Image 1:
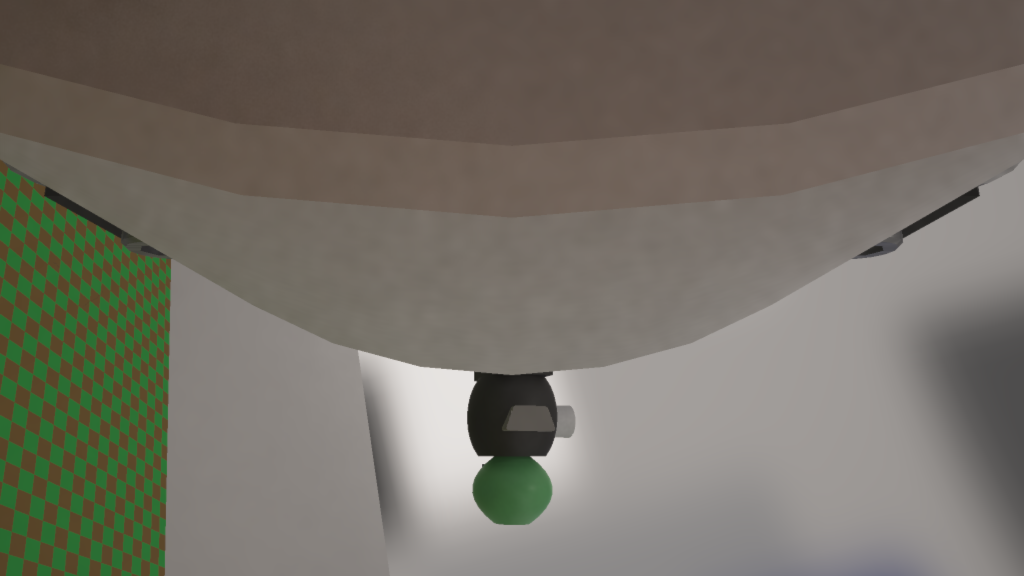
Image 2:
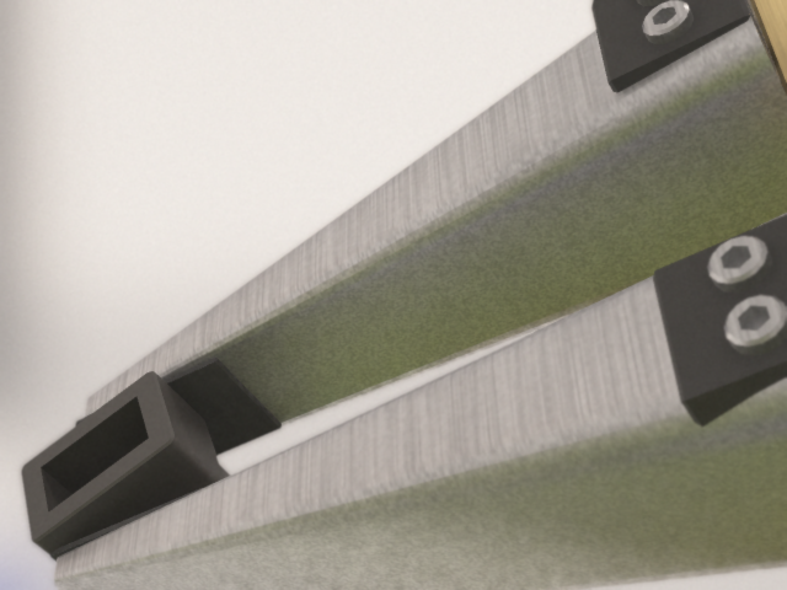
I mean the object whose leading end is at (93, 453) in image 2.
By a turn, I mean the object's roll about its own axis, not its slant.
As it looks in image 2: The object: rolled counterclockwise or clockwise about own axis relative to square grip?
Counterclockwise

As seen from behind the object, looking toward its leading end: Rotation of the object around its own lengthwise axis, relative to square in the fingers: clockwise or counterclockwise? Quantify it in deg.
Clockwise, 19°

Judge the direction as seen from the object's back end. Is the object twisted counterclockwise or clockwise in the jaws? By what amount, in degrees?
Clockwise, 19°

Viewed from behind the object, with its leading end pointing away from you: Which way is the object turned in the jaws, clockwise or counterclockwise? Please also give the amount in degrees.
Clockwise, 19°
